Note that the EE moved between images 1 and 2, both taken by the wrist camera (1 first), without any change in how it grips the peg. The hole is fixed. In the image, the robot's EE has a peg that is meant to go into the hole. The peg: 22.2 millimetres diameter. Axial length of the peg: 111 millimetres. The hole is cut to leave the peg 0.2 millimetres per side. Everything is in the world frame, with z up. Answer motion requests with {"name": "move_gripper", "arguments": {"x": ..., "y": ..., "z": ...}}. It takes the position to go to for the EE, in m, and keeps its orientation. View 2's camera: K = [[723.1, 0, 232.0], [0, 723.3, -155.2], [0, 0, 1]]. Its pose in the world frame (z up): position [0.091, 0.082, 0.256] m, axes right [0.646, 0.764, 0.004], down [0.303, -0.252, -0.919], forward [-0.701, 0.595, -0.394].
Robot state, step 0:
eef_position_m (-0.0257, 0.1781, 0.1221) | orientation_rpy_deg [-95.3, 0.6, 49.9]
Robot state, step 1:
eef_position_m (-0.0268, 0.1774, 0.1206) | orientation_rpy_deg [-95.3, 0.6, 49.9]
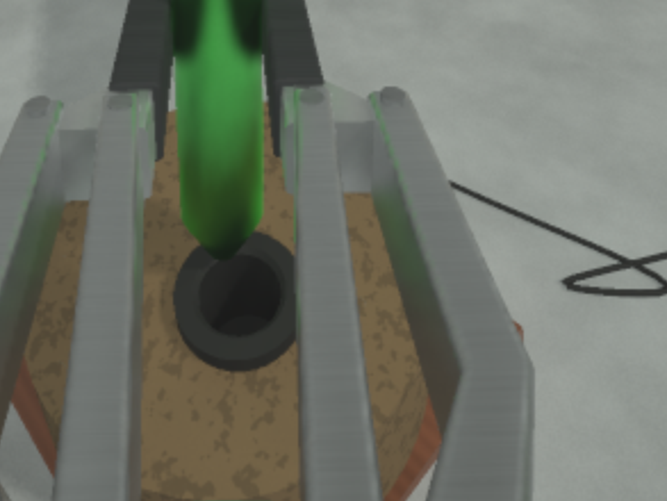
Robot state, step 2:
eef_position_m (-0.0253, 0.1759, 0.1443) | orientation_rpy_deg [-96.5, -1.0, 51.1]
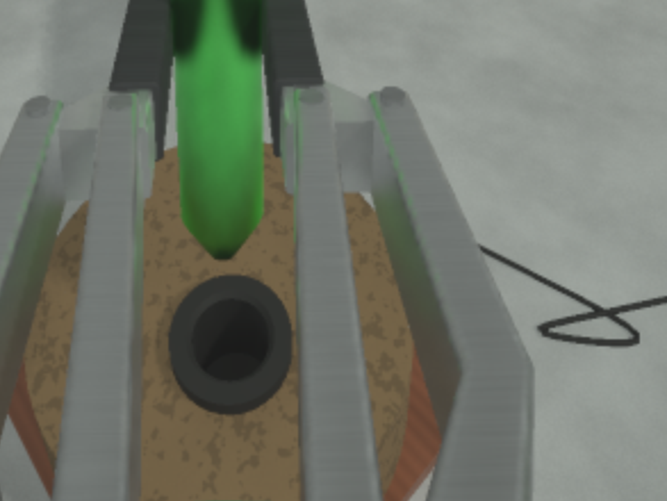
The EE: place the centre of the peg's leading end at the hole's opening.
{"name": "move_gripper", "arguments": {"x": -0.0212, "y": 0.1752, "z": 0.1135}}

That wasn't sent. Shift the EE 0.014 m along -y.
{"name": "move_gripper", "arguments": {"x": -0.0253, "y": 0.1619, "z": 0.1443}}

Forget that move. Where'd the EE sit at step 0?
(-0.0257, 0.1781, 0.1221)
